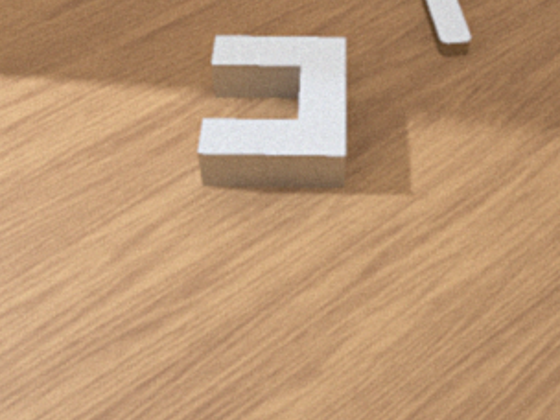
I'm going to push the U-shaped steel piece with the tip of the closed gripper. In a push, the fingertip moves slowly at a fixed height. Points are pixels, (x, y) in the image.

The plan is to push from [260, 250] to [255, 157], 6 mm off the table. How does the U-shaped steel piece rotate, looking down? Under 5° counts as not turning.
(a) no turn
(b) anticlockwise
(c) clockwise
c
